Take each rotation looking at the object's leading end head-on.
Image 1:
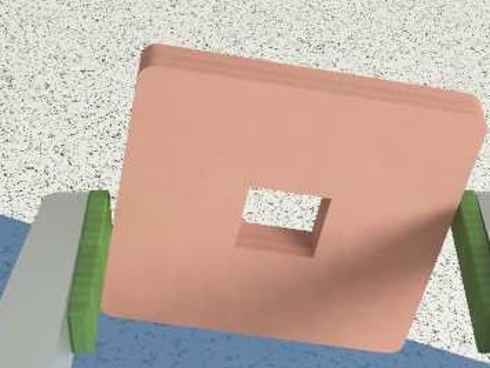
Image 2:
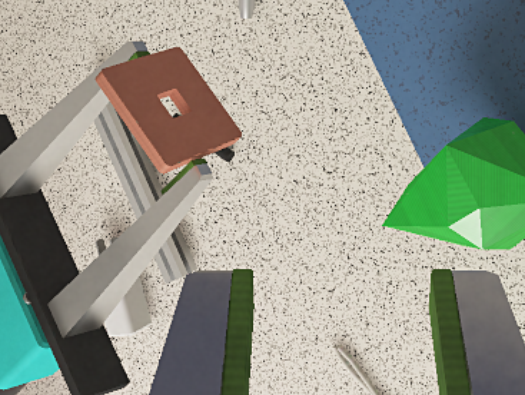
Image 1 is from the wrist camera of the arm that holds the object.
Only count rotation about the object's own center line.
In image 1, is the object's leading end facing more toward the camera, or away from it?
away

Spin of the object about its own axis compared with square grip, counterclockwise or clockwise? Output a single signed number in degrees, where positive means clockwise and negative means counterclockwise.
-11
